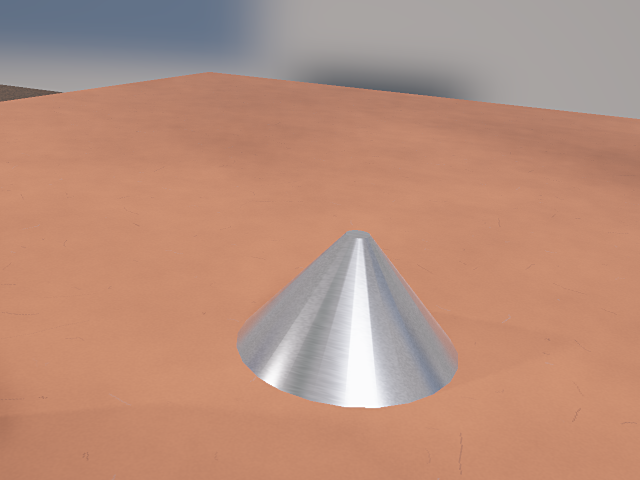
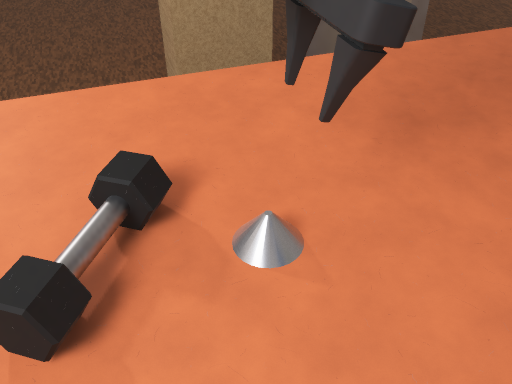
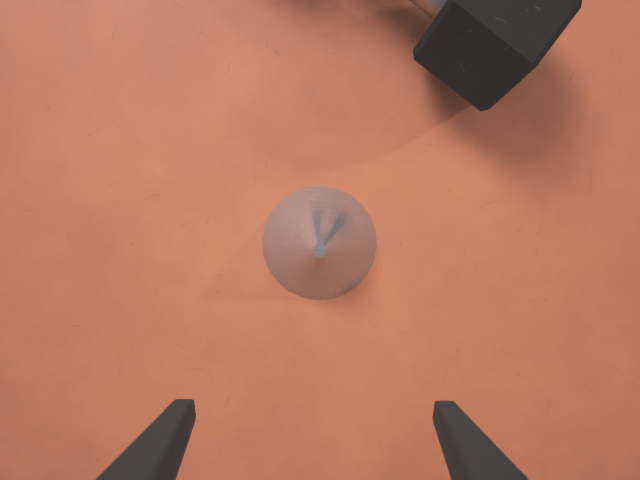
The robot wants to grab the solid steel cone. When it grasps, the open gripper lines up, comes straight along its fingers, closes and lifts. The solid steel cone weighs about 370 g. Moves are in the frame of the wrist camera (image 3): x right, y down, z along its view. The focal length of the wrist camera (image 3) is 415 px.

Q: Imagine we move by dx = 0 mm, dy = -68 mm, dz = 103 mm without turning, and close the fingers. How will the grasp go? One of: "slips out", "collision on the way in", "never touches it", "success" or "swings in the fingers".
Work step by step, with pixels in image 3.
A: Open fingertips: [256, 191] and [377, 192]
Their height above the table: 34 mm
Way in: clear.
Between the pads: nothing. They close 17 mm to the side of it.
Answer: never touches it

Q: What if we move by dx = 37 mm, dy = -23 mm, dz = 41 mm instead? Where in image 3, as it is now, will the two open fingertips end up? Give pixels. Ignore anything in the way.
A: [333, 295] and [505, 296]

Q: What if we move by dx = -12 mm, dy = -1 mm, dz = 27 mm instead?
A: [184, 373] and [374, 374]

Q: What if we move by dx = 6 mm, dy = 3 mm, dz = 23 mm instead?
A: [238, 389] and [433, 390]
